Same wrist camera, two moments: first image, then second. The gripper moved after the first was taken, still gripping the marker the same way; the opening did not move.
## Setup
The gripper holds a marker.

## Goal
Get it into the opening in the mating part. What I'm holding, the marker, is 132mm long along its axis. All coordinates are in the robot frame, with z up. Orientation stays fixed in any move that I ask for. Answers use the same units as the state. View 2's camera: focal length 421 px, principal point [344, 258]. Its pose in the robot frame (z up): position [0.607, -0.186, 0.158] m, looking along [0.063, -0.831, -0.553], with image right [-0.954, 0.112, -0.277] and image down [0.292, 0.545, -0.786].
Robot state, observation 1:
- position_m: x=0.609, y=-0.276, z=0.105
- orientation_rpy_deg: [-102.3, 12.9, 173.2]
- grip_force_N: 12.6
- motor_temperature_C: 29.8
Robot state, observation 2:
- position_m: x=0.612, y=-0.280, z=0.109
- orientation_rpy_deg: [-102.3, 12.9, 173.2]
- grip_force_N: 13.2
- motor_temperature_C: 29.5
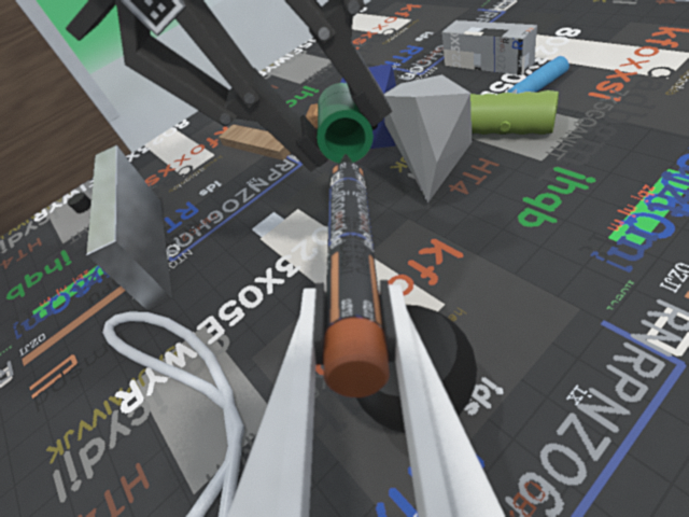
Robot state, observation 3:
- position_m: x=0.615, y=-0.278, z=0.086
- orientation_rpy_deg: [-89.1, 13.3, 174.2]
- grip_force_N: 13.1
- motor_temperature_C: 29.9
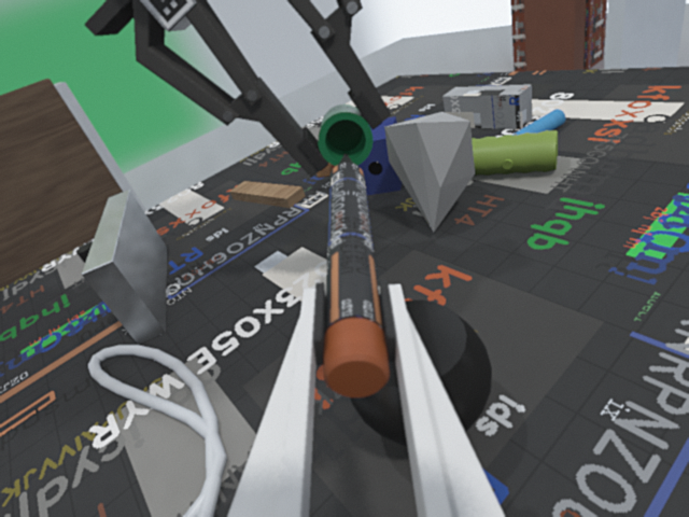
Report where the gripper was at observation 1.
x=0.609, y=-0.276, z=0.105
